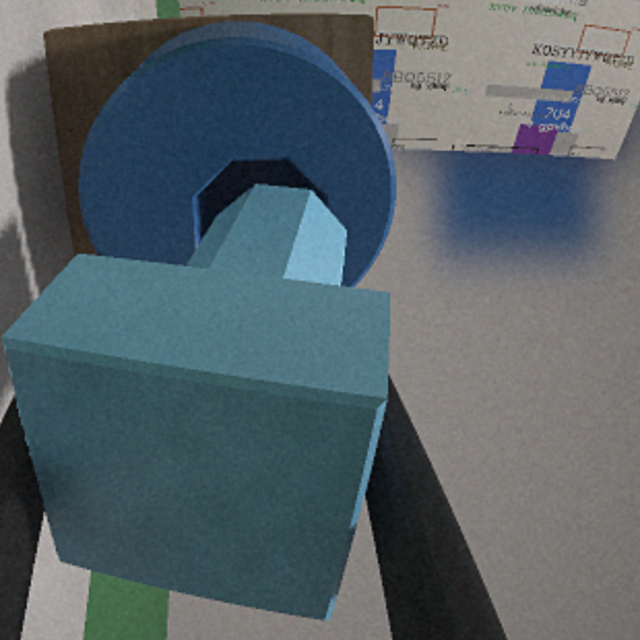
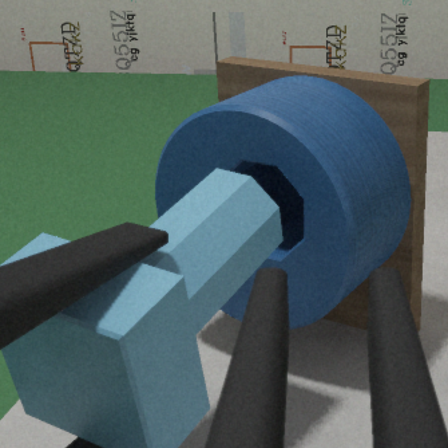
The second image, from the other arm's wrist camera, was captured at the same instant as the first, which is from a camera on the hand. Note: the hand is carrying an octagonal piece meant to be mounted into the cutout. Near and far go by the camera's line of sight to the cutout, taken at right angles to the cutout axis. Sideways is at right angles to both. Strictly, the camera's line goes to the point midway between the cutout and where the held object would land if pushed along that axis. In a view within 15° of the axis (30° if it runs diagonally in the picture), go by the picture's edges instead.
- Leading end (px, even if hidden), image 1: [280, 245]
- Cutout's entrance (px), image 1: [260, 222]
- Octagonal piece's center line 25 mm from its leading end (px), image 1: [262, 294]
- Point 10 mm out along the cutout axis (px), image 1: [261, 237]
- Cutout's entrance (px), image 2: [260, 210]
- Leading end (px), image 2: [241, 211]
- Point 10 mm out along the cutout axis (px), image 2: [244, 220]
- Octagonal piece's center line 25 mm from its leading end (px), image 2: [199, 252]
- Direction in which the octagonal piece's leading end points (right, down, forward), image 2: [0.47, -0.53, 0.71]
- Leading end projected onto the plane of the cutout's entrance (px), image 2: [262, 199]
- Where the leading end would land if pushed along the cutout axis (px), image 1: [278, 225]
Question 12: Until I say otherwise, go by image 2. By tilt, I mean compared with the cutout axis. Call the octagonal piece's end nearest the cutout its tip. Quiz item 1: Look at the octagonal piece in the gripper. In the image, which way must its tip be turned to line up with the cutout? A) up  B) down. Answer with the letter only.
B
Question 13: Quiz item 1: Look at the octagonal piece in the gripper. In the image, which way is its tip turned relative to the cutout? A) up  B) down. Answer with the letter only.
A
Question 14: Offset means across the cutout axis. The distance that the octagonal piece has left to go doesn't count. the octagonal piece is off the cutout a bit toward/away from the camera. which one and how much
toward, 4 mm
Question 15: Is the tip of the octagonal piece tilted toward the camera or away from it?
toward
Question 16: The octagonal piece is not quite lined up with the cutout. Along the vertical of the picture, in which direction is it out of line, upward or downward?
Upward
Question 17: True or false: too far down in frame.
False
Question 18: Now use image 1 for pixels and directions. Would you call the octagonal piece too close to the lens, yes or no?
No
